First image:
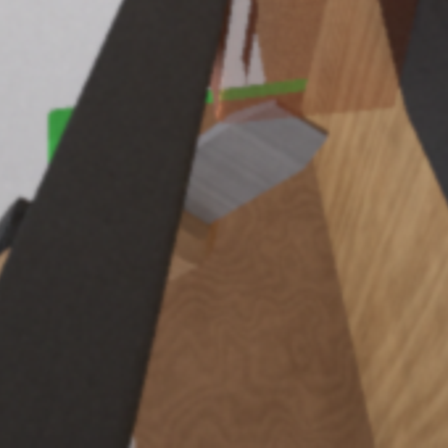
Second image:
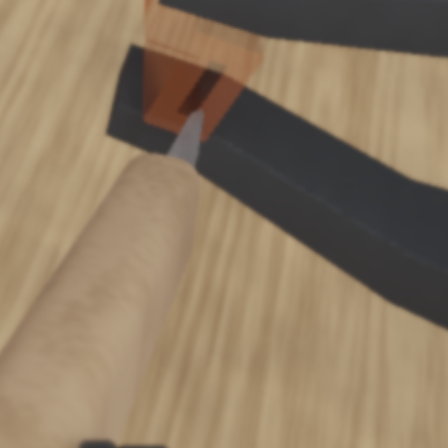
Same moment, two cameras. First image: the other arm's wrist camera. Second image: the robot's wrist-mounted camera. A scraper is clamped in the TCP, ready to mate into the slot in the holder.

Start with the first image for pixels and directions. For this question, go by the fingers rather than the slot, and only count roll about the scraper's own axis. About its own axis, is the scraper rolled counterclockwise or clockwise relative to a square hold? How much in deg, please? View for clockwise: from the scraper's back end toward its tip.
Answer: 4 degrees clockwise
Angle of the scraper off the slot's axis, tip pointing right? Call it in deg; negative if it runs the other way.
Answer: 26
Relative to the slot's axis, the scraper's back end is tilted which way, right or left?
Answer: Left
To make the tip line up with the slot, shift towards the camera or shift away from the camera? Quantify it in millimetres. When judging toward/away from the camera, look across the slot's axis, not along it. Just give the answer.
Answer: 0.7 mm towards
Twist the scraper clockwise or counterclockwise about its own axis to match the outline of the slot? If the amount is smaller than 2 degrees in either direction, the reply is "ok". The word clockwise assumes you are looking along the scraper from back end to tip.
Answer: Clockwise
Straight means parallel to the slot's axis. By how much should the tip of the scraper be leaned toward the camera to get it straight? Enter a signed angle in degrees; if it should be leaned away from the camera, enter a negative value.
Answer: -12°
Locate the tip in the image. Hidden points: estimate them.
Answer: [302, 118]
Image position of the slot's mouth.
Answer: [295, 65]
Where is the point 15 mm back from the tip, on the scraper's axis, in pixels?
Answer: [240, 158]
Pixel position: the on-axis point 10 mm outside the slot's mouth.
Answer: [283, 132]
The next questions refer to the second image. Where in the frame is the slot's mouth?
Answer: [201, 89]
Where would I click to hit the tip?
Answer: [199, 132]
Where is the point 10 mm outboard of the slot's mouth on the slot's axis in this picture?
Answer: [204, 133]
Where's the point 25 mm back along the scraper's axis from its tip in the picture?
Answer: [171, 186]
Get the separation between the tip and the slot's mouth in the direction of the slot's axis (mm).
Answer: 7.8
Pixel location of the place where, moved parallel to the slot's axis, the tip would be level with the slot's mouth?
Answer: [197, 98]
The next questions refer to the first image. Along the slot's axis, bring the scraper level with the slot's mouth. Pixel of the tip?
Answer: [312, 66]
